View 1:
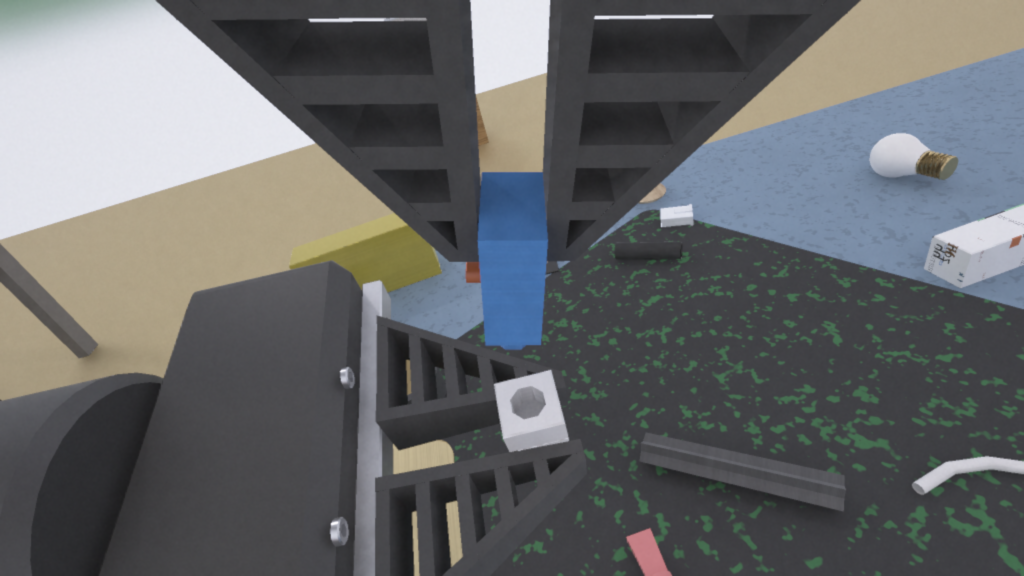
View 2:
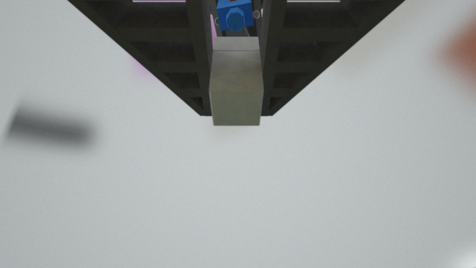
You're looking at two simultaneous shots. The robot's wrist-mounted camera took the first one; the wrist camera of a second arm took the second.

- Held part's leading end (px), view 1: (512, 333)
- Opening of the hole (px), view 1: (527, 402)
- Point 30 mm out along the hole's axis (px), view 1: (498, 317)
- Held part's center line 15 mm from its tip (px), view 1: (512, 273)
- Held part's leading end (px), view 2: (235, 22)
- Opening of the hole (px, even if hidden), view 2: (236, 55)
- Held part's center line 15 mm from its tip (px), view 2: (235, 11)
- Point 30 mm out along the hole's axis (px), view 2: (236, 11)
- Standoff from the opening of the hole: 24 mm
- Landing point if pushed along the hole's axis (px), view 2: (235, 59)
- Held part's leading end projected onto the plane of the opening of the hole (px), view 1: (534, 399)
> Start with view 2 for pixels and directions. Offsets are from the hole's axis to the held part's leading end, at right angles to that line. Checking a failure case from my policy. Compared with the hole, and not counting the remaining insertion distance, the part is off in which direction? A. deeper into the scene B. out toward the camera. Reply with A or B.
A
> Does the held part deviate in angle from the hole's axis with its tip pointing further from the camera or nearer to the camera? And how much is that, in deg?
10° nearer
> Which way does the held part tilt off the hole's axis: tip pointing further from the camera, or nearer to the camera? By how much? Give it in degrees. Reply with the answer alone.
10° nearer
